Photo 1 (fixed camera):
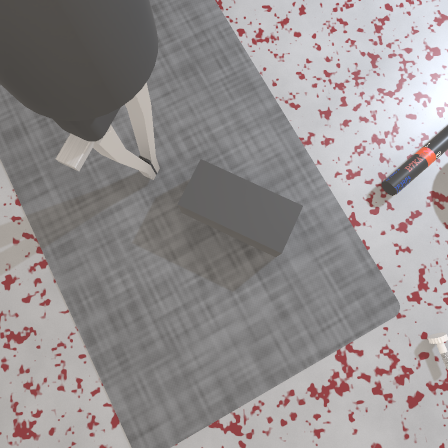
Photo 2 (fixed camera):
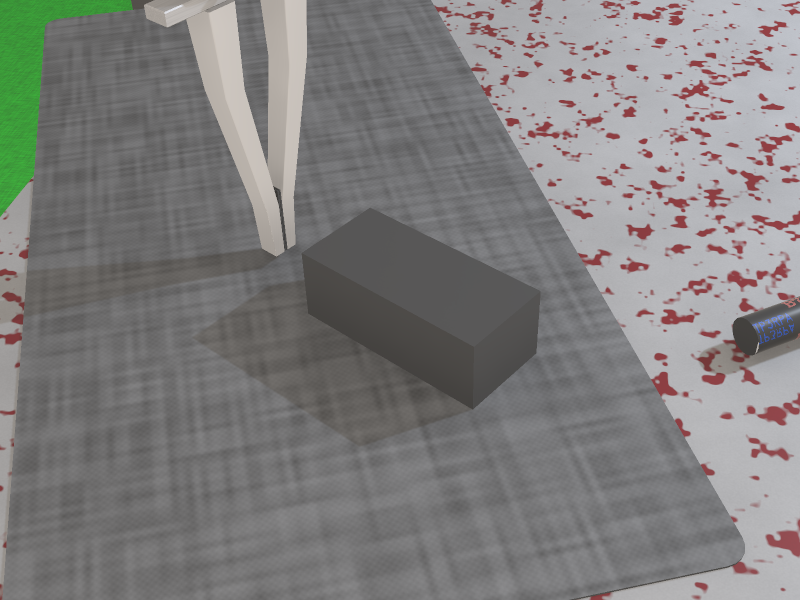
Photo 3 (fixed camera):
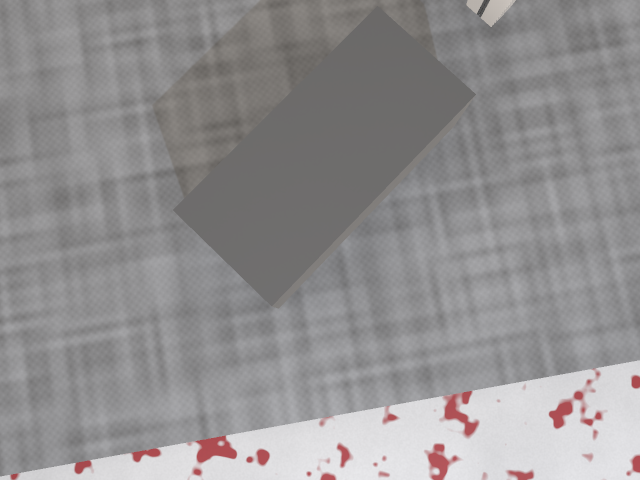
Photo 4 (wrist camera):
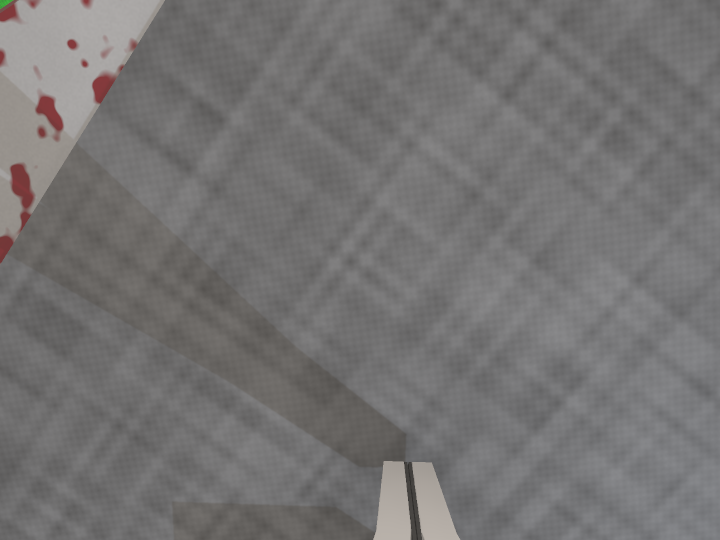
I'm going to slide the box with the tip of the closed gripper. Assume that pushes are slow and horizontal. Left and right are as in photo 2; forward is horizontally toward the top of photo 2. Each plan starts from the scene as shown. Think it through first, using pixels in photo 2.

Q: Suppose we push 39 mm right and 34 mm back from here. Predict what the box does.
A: Center of mass: (418, 302)
Path: (278, 246) to (361, 291)
The line of the push goes through the center of mass.
That leaves almost no lever to turn it.
Answer: It slides along with almost no turn.

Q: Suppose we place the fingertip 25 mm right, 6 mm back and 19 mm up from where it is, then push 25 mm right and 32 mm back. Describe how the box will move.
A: Center of mass: (418, 302)
Path: (330, 219) to (385, 261)
The line of the push goes through the center of mass.
That leaves almost no lever to turn it.
Answer: It slides along with almost no turn.

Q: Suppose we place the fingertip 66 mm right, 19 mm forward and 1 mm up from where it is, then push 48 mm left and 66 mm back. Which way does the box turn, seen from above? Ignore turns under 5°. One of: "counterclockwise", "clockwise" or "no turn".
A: Center of mass: (418, 302)
Path: (422, 217) to (311, 310)
Looking along the push, its line passes 42 mm right of the center of mass.
Pushing on the right turns it counterclockwise.
Answer: counterclockwise

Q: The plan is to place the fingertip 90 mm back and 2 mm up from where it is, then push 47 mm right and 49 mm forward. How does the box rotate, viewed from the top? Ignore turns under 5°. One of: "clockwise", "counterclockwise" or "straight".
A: Center of mass: (418, 302)
Path: (257, 379) to (378, 296)
Looking along the push, its line passes 23 mm left of the center of mass.
Pushing on the left turns it clockwise.
Answer: clockwise

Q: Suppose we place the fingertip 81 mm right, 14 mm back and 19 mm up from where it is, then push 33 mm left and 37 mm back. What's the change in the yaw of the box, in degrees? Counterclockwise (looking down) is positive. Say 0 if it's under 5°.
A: Center of mass: (418, 302)
Path: (457, 226) to (381, 281)
Looking along the push, its line passes 14 mm right of the center of mass.
Pushing on the right turns it counterclockwise.
Answer: 32
